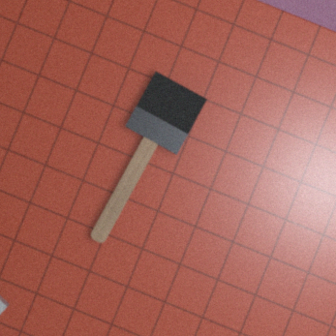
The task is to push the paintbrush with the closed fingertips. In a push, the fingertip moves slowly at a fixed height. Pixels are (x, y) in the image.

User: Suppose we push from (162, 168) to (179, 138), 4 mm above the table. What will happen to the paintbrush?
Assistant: It slides, and turns counterclockwise by about 15° (seen from above).
